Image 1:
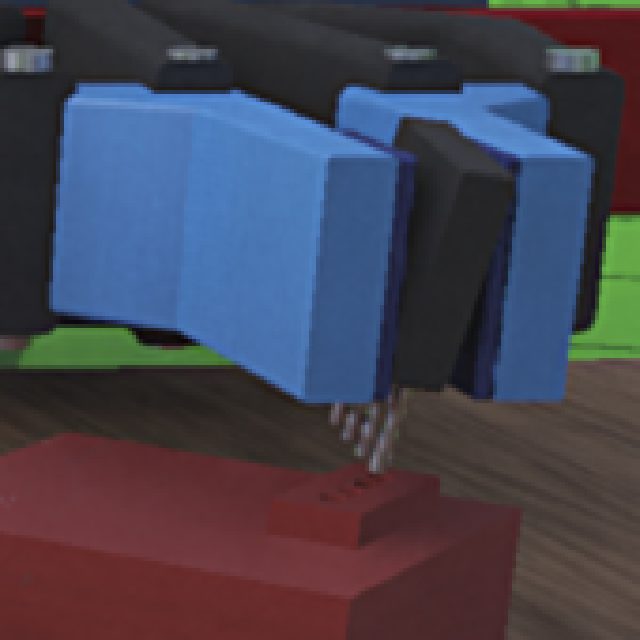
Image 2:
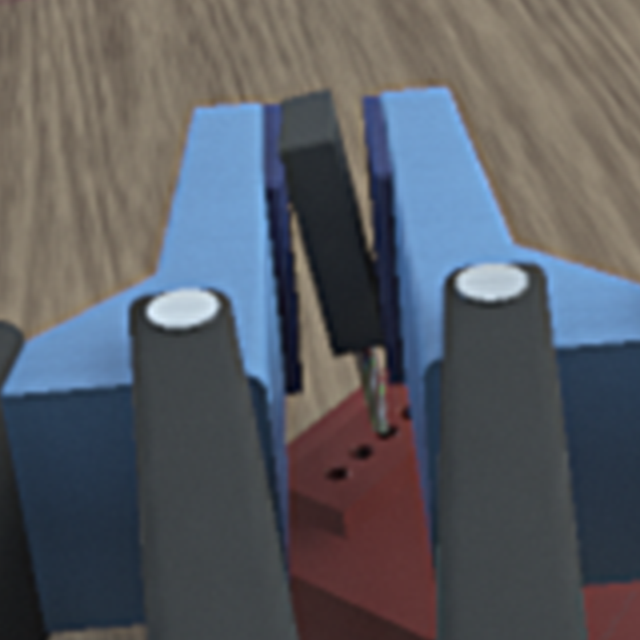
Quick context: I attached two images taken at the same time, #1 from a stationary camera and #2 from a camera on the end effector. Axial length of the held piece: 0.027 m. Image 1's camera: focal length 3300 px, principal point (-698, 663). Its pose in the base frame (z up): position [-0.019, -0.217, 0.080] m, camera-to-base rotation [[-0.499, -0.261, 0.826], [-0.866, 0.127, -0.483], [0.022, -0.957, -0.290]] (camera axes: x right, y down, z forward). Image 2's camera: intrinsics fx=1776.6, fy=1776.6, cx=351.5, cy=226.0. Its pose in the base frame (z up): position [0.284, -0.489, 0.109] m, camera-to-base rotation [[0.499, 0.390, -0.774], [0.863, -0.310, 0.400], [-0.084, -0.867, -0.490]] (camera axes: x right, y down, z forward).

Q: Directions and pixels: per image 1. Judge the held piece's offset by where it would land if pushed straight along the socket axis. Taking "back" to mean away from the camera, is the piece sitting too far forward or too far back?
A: too far forward
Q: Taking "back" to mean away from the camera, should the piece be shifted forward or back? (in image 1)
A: back
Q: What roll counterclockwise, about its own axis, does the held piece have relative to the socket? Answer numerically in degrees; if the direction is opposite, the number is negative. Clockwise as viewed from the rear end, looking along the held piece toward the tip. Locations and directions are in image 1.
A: 41
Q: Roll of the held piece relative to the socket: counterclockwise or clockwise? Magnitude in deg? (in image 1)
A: 41 deg counterclockwise
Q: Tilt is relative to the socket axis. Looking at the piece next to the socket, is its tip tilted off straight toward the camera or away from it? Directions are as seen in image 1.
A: Its tip is tilted off away from the camera.
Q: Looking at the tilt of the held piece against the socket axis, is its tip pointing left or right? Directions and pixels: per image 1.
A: Left
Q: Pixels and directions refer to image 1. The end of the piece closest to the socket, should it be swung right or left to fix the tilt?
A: It should be swung right.
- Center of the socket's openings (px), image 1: (357, 487)
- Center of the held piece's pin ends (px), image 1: (356, 446)
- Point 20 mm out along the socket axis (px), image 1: (384, 253)
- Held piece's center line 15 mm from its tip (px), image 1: (413, 279)
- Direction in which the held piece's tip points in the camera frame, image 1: [-0.17, 0.89, 0.43]
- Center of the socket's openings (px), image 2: (373, 441)
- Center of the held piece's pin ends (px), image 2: (378, 402)
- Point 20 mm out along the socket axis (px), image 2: (354, 245)
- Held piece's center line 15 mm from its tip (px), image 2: (337, 245)
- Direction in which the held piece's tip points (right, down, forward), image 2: [0.23, 0.91, 0.34]
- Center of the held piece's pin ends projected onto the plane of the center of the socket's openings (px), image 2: (381, 436)
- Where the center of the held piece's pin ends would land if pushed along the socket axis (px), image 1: (351, 489)
